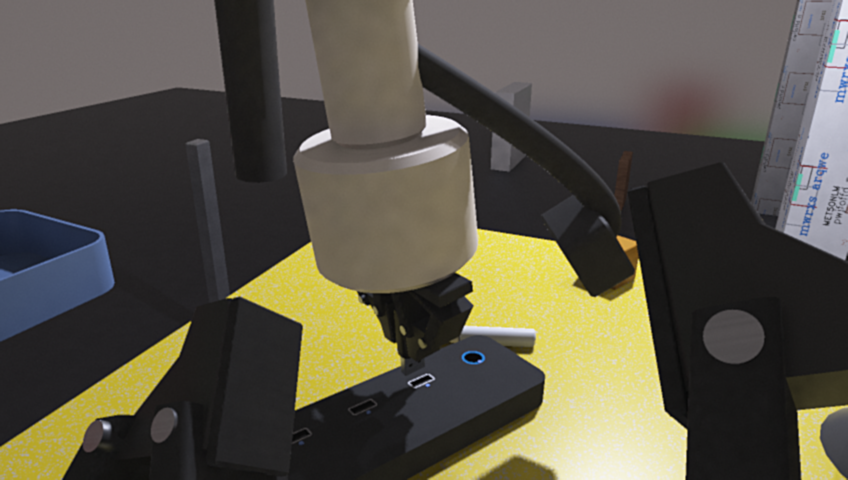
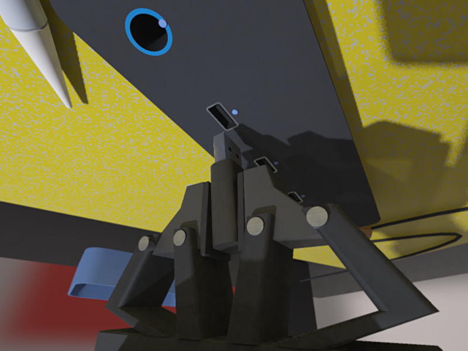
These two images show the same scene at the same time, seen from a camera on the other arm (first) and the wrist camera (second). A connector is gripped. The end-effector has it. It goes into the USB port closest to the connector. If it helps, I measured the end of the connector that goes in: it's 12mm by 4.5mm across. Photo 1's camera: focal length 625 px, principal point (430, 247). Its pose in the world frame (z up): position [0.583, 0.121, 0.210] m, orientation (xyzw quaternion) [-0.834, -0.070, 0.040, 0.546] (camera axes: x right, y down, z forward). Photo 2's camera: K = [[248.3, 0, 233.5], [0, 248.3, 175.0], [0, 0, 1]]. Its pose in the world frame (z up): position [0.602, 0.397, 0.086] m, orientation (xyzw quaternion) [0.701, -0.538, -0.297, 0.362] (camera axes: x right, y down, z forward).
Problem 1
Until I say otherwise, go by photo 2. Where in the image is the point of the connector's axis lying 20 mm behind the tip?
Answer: (230, 190)
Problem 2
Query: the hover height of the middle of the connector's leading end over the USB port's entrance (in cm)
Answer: 0.85 cm
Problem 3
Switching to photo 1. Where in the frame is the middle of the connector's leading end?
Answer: (413, 369)
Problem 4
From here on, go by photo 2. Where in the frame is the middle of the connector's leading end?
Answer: (227, 142)
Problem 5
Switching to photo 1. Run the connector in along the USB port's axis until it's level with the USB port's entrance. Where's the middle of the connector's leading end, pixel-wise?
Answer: (413, 383)
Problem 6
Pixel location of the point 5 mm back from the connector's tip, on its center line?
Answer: (412, 361)
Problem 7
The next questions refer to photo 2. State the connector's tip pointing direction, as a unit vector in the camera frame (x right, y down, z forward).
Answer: [-0.07, -0.85, 0.51]
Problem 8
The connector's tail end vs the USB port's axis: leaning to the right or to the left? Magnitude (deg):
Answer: right, 6°
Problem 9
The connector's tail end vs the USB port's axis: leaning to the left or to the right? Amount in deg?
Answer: right, 6°
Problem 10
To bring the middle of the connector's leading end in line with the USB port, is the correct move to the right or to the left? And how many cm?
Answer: left, 0.23 cm
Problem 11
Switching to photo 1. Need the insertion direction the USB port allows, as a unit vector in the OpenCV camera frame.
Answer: [-0.01, 0.92, 0.40]
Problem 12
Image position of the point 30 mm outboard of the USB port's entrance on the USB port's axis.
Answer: (421, 331)
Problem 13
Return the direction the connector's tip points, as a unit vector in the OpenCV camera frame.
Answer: [0.04, 0.87, 0.50]
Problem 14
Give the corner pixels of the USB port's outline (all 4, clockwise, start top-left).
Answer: (408, 382), (428, 374), (433, 378), (414, 387)
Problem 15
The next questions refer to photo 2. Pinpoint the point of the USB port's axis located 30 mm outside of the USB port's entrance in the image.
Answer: (217, 185)
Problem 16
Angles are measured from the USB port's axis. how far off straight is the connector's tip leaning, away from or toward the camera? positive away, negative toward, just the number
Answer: -3°
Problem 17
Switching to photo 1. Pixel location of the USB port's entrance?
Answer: (421, 380)
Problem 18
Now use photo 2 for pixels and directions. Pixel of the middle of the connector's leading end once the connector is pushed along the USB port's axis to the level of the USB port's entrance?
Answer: (228, 126)
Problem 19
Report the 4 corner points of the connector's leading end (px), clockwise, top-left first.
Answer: (213, 136), (223, 131), (240, 148), (230, 152)
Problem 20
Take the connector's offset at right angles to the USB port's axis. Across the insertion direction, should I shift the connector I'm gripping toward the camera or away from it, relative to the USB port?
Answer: I should shift it toward the camera.
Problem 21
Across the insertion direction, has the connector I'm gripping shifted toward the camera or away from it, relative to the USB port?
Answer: It has shifted away from the camera.
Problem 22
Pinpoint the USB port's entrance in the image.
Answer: (222, 117)
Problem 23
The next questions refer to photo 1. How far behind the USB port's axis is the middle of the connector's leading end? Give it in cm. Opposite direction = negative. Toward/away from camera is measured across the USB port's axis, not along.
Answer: -0.22
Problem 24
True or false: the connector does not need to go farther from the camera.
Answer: False
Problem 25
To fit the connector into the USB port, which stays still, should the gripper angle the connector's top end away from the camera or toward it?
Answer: Angle the top end 6 degrees away from the camera.
